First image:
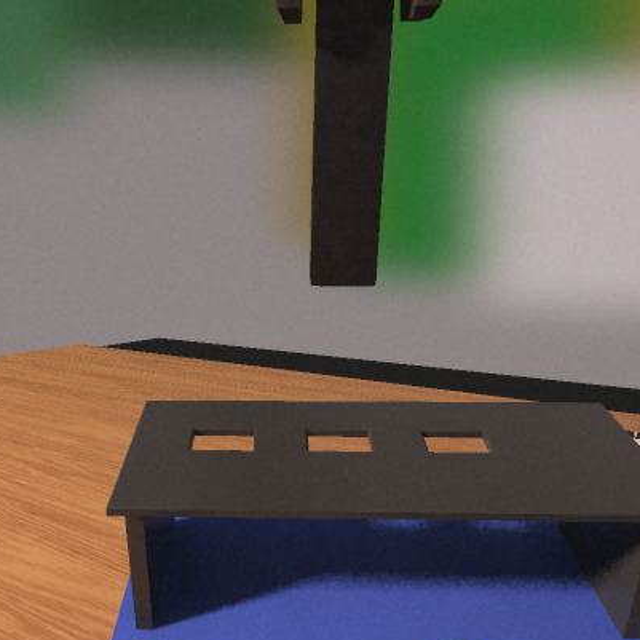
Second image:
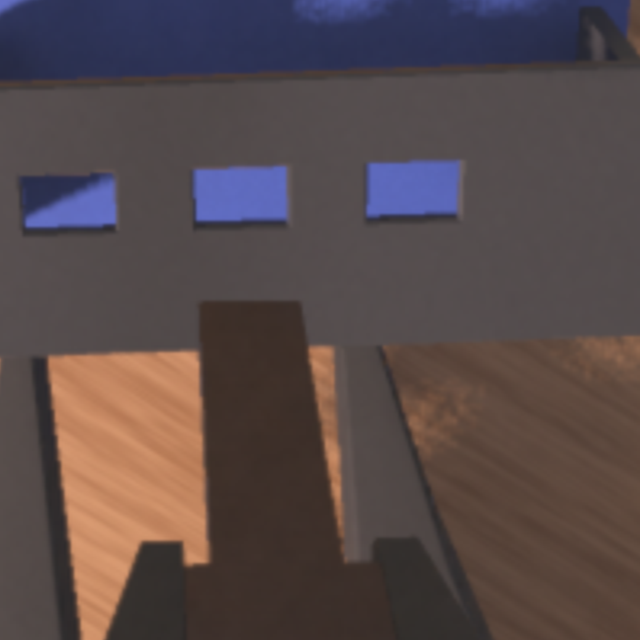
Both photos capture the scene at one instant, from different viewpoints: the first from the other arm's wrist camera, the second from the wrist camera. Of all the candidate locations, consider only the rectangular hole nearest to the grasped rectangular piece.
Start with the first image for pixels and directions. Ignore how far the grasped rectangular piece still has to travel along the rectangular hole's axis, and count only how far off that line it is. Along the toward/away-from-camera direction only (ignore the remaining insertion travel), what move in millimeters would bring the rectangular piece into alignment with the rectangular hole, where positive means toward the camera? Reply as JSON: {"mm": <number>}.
{"mm": 0.7}
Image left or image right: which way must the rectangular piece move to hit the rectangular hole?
Image right
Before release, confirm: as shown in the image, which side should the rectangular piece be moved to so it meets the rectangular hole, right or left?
Right
